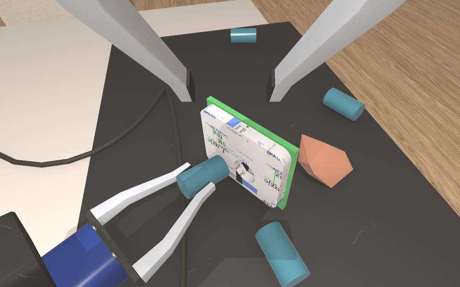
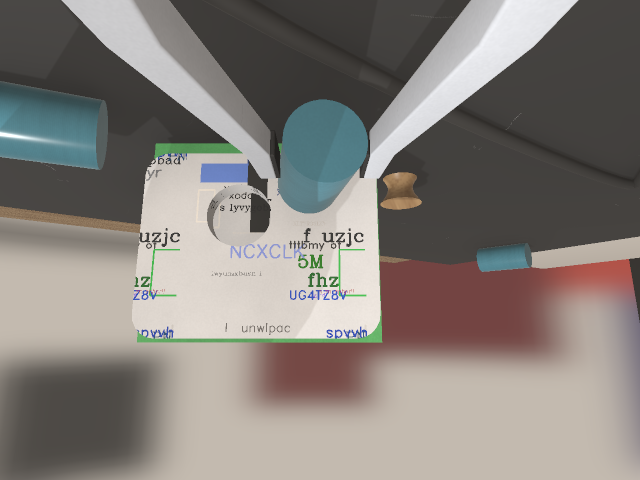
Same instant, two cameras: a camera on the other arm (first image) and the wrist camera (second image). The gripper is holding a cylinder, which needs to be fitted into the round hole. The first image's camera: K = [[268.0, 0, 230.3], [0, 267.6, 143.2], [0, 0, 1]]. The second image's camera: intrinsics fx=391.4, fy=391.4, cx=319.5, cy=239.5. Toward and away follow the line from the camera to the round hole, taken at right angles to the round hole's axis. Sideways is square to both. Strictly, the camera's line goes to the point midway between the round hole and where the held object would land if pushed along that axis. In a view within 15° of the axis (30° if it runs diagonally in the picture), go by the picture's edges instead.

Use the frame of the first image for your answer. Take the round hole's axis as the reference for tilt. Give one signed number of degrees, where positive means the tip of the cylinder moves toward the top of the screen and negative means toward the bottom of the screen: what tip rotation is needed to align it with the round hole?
9
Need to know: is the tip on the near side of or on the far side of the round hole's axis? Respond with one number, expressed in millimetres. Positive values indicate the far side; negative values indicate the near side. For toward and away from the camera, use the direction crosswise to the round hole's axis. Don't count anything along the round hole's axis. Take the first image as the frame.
26.5
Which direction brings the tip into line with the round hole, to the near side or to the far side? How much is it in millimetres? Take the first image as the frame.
26.5 mm to the near side
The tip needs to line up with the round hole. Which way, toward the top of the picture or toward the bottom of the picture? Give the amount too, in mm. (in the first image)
20.7 mm down
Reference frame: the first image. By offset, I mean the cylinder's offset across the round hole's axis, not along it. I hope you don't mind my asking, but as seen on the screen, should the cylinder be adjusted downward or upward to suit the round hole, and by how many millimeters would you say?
Downward, 20.7 mm
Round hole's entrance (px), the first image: [244, 171]
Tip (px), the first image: [221, 165]
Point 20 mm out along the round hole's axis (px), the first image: [231, 183]
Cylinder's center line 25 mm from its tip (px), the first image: [203, 176]
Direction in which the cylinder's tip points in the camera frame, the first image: [0.78, -0.41, 0.47]
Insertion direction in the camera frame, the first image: [0.69, -0.54, 0.47]
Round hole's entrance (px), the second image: [239, 214]
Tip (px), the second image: [308, 183]
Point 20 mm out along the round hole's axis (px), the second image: [228, 200]
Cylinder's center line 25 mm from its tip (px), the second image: [315, 165]
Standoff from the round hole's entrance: 3.5 mm
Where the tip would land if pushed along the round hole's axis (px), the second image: [308, 186]
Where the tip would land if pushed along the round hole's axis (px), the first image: [224, 163]
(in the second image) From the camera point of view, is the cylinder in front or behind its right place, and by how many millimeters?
Behind, 1.7 mm
